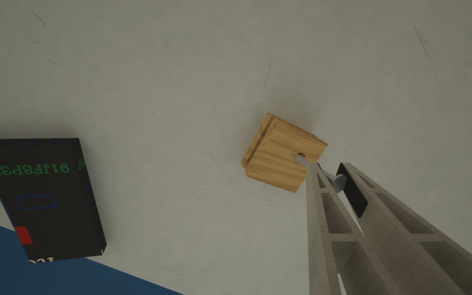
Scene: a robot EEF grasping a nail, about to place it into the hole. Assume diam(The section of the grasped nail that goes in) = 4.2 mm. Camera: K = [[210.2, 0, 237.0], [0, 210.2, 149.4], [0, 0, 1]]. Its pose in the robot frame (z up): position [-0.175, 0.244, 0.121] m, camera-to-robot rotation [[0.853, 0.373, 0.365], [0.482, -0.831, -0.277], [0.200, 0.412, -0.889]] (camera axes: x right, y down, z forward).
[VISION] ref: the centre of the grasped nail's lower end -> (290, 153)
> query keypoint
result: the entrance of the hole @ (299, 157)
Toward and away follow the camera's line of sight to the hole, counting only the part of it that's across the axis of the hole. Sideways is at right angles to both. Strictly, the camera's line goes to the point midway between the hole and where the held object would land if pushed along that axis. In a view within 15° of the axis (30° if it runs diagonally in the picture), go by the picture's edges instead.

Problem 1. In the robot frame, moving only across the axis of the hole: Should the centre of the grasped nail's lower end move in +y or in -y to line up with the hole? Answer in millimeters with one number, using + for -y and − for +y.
+1
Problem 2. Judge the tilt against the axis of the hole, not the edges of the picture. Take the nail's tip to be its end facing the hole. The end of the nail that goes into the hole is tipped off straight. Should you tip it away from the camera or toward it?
away
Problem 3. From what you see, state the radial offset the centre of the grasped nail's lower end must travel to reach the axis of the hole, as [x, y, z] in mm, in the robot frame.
[9.4, -0.6, 0.0]
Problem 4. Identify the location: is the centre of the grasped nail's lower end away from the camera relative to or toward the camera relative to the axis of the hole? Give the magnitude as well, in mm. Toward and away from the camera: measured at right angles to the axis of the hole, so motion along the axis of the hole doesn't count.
9 mm toward
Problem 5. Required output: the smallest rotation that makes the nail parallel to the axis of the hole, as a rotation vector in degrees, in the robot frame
[6, -11, 0]
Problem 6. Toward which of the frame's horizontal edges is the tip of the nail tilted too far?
Toward the bottom edge
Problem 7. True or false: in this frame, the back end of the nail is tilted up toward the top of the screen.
True
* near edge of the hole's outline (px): (296, 154)
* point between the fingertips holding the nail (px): (326, 169)
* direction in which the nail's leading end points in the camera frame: [-0.40, -0.38, 0.83]
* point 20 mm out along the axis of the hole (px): (317, 175)
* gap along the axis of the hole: 3 mm
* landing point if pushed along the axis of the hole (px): (288, 151)
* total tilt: 12°
